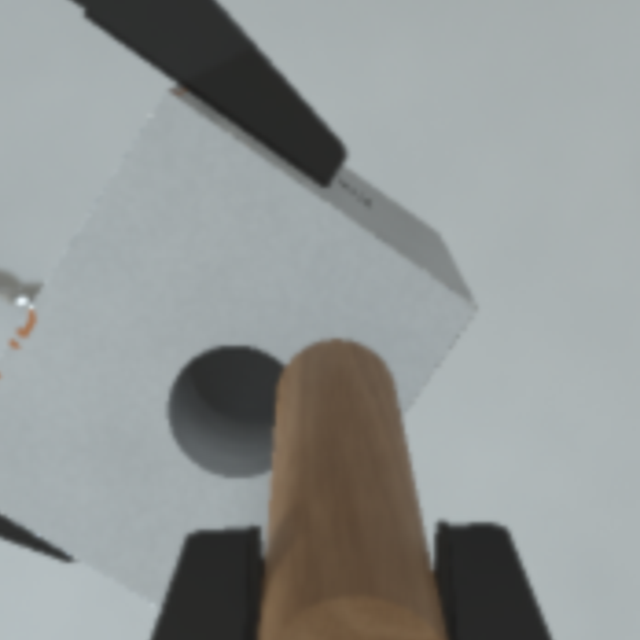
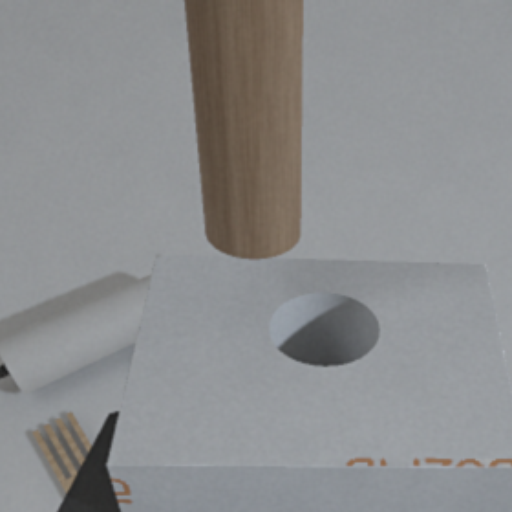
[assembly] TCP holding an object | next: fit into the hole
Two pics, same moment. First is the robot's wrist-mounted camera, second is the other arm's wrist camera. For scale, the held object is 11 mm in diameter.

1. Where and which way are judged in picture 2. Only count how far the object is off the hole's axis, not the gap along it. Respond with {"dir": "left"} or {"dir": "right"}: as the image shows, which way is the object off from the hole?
{"dir": "left"}

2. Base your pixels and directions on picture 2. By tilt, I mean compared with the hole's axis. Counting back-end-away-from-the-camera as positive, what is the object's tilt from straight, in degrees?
1.5 degrees

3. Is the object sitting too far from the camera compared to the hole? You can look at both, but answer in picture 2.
Yes

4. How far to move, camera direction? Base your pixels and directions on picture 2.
7 mm toward the camera.

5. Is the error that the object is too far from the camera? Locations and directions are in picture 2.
Yes
